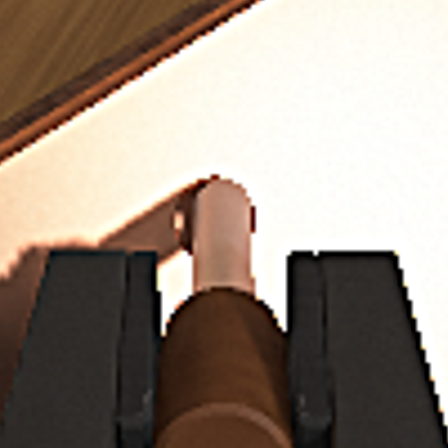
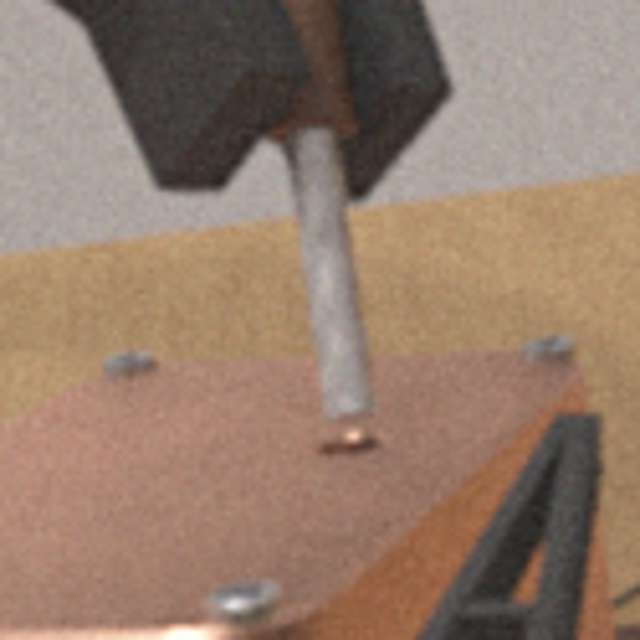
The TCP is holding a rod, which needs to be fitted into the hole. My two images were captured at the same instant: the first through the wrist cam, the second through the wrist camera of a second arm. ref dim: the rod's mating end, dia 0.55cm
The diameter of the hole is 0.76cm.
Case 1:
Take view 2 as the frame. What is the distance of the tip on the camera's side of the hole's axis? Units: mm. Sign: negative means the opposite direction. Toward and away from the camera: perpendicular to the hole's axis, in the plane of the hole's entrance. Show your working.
View 2: tip at [352, 417], hole at [349, 443]
View 1: tip at [223, 205], hole at [214, 219]
Let g be the gap along the axis, d the offset away from view 2's camera, and s the offset to the right in view 2
s ≈ 0.7 mm
In view 2 it looks 2.7 mm out along the axis: 0.97 g + 0.25 d = 2.7
In view 1 it looks -1.4 mm across the axis (down is positive): 0.85 d - 0.52 s = -1.4
Solving: g = 3.1 mm, d = -1.2 mm
Answer: 1.2
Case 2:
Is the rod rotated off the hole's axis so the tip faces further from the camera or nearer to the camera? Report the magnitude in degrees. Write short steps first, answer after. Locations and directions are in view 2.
If it were straight, the rod would be seen about 76° from end-on
It's seen about 101° from end-on
Its tail end leans 101 - 76 = 25° further from the camera, so its tip points nearer to the camera
Answer: nearer, 25 deg
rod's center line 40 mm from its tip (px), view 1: [223, 401]
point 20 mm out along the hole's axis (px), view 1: [268, 221]
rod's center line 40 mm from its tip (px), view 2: [298, 52]
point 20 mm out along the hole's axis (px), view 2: [322, 258]
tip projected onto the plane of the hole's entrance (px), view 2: [356, 445]
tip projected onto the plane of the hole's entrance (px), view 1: [215, 205]
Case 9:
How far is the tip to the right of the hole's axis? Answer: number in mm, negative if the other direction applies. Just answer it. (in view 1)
0.1
